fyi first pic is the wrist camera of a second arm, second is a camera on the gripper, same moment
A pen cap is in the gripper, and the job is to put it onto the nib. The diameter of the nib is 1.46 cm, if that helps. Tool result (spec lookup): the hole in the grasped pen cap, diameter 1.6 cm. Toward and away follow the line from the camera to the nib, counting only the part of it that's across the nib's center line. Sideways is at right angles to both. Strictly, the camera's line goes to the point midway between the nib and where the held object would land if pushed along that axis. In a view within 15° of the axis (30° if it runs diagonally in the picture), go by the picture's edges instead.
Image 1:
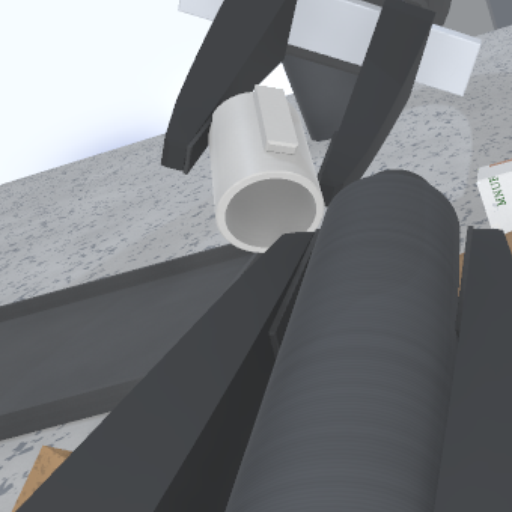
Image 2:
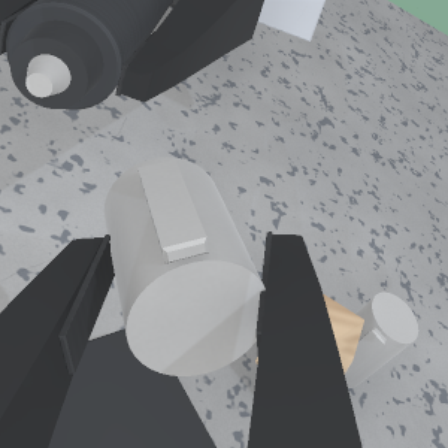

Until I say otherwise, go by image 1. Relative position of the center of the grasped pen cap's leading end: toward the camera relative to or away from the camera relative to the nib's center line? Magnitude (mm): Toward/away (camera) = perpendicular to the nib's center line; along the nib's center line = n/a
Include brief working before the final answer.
Image 1: leading end at (271, 213), nib at (400, 188)
Image 2: leading end at (162, 207), nib at (39, 85)
Let g be the gap along the axis, d the offset away from image 1's camera, and s the offset to the right in image 1
s ≈ -19.6 mm
In image 1 it looks -8.4 mm out along the axis: 0.52 g - 0.85 d - 0.13 s = -8.4
In image 2 it looks 2.9 mm out along the axis: 0.5 g + 0.57 d + 0.65 s = 2.9
Solving: g = 9.8 mm, d = 18.9 mm
Answer: away, 18.9 mm

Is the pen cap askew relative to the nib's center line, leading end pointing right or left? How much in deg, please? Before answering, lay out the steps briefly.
Leading end at (271, 213)
30 mm back along its center line: (256, 132)
If it were straight, that would be at (305, 141)
The difference has a component of 48.7 px left
At about 4.79 px/mm, that's 48.7 / 4.79 = 10.2 mm
Its rear end leans asin(10.2 / 30) = 20° that way, so its leading end points right
Answer: right, 20 degrees
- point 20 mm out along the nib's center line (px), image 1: (408, 136)
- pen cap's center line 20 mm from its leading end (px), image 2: (185, 274)
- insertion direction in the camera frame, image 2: [-0.03, -0.49, 0.87]
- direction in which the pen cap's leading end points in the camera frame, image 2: [-0.36, -0.46, 0.81]
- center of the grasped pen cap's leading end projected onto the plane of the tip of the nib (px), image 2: (173, 178)
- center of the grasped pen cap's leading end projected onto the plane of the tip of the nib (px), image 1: (257, 244)
